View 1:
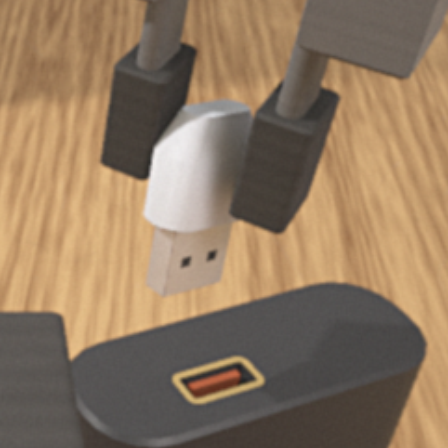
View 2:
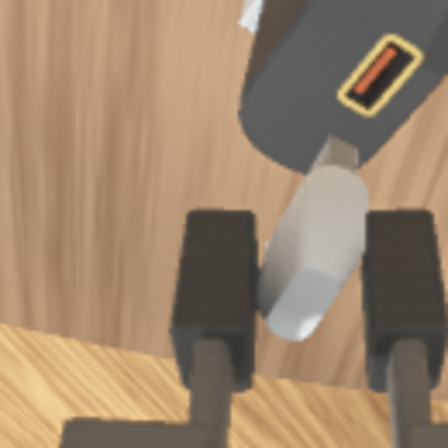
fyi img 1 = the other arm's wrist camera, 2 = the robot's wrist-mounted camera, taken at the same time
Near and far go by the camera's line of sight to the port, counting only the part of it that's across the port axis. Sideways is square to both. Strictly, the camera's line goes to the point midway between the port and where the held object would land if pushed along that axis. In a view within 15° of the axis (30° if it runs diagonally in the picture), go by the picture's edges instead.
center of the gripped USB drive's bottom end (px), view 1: [183, 283]
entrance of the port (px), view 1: [218, 379]
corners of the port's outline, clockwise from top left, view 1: [177, 379], [240, 360], [259, 380], [195, 399]
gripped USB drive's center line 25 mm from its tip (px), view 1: [210, 137]
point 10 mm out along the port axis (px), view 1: [228, 335]
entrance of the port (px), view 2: [379, 76]
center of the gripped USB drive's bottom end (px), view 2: [325, 174]
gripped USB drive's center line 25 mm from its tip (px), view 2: [306, 281]
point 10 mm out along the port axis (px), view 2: [380, 111]
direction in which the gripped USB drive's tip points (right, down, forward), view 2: [0.10, -0.45, 0.89]
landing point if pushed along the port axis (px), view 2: [330, 97]
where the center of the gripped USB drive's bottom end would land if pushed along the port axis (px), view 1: [165, 375]
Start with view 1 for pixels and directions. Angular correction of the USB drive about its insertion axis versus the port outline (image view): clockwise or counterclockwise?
clockwise
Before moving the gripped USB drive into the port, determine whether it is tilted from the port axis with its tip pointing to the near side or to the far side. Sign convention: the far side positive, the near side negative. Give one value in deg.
-9
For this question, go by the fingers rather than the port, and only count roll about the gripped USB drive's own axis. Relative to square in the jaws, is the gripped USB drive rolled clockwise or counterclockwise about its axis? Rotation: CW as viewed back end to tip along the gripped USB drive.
clockwise
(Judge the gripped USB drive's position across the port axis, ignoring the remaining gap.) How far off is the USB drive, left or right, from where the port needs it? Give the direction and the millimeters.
8.6 mm left
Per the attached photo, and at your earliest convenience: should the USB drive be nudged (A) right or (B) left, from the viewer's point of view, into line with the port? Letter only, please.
A
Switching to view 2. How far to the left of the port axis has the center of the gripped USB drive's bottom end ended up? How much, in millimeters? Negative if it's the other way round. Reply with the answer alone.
7.9
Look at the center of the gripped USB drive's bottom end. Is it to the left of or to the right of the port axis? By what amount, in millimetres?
left, 7.9 mm
